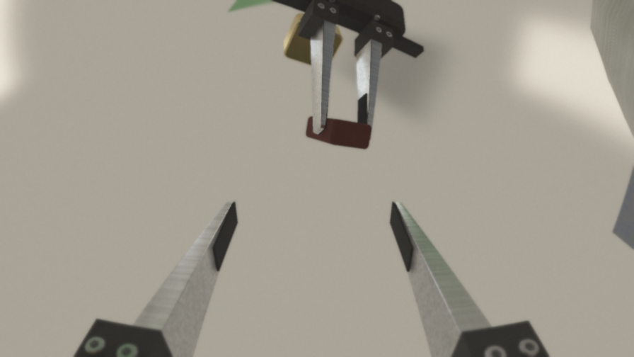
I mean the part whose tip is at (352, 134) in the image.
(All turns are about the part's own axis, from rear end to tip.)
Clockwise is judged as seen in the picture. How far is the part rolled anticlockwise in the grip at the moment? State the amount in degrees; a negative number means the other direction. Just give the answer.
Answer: 7
